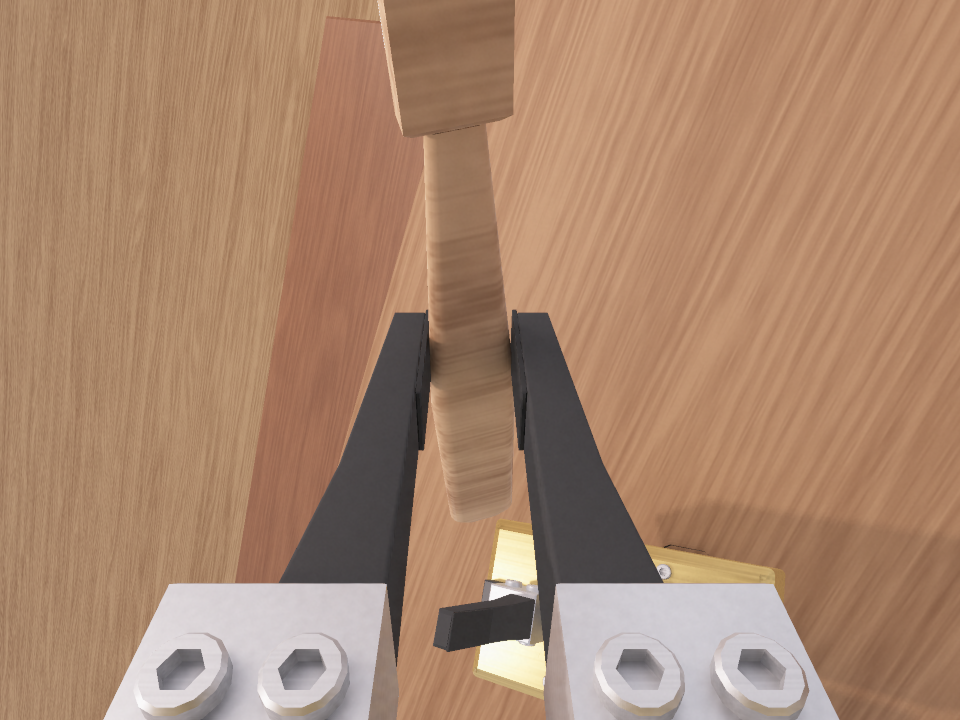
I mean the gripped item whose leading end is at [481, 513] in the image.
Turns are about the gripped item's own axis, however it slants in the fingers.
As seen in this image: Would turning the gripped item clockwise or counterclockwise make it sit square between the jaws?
Clockwise
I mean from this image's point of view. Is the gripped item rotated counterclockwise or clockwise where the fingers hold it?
Counterclockwise
